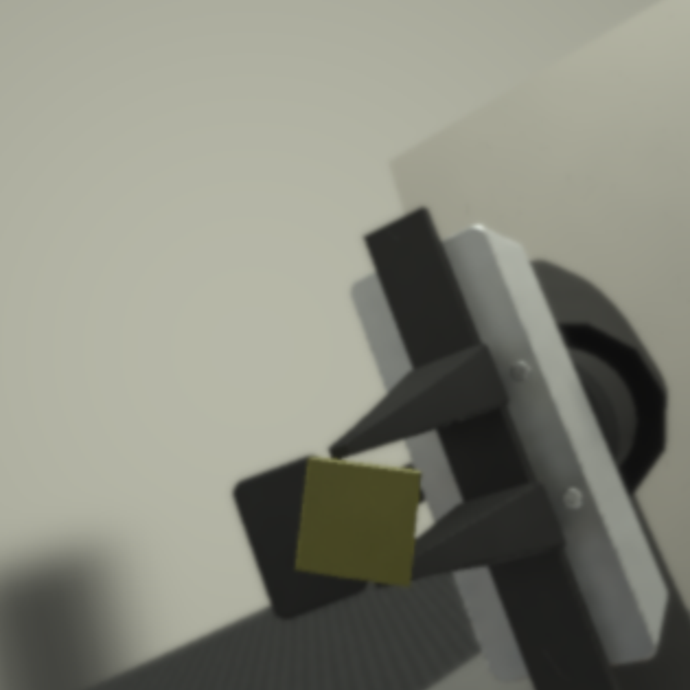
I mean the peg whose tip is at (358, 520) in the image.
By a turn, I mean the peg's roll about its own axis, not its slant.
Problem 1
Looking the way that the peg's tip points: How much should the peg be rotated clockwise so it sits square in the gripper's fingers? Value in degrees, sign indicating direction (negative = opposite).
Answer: 26
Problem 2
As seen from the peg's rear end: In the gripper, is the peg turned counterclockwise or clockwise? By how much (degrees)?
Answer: 26° counterclockwise
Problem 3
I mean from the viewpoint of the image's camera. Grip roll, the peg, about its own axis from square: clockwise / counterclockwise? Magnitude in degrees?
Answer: 26° clockwise
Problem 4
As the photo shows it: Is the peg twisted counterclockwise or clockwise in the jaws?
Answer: Clockwise
